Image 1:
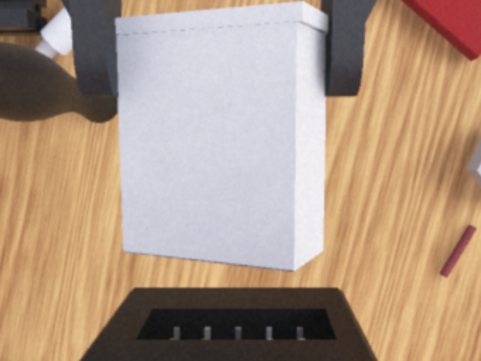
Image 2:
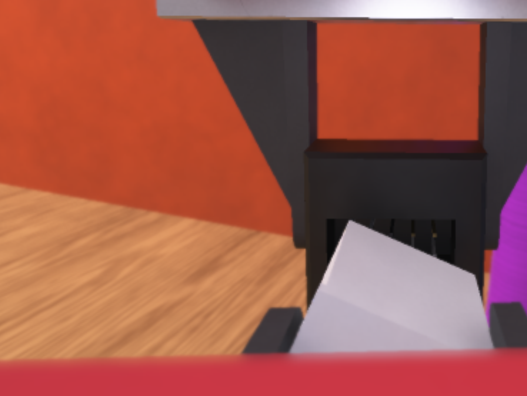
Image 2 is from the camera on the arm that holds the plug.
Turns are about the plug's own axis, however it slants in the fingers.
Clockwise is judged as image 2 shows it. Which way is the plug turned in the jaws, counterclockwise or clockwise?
clockwise
